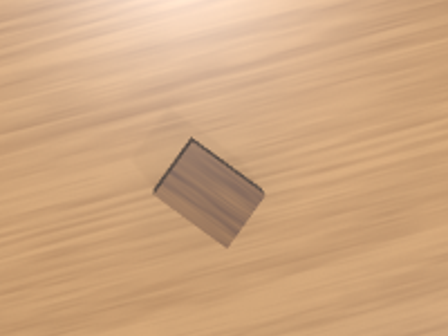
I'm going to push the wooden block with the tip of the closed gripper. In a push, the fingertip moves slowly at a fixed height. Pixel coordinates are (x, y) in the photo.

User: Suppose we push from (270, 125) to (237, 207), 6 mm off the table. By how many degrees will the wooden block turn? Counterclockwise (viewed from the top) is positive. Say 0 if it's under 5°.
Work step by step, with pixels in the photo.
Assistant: In the photo, it goes mostly down.
The center of mass is at (208, 191).
The push's line passes right of the center of mass.
Pushing down, right of the center of mass, turns it clockwise.
Answer: -41
